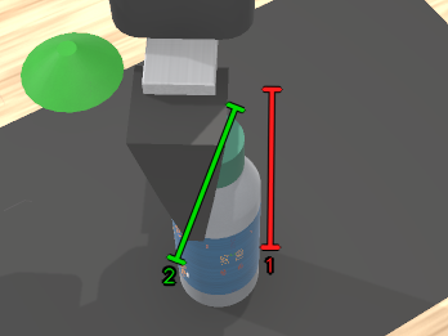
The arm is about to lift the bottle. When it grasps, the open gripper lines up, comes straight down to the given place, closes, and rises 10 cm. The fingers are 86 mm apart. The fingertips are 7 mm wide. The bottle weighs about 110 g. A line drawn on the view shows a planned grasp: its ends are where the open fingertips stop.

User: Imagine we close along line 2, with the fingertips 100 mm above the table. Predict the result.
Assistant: It's held firmly, and lifts cleanly.
